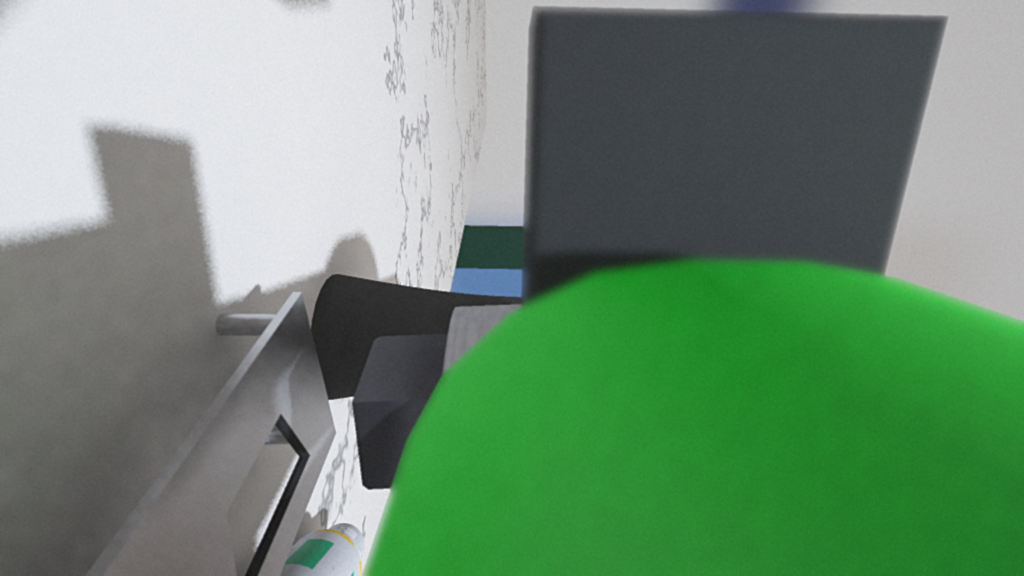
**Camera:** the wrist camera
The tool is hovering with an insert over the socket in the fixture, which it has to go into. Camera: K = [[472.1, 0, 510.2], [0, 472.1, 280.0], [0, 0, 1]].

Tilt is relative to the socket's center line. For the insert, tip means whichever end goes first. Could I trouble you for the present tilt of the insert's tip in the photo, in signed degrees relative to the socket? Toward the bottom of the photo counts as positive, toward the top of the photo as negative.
+3°

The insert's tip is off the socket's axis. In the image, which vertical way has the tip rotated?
Down

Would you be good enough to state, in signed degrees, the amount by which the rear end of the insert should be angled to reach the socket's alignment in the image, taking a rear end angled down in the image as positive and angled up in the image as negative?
+3°

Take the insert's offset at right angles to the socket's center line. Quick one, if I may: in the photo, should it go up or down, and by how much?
Down, 18.2 mm
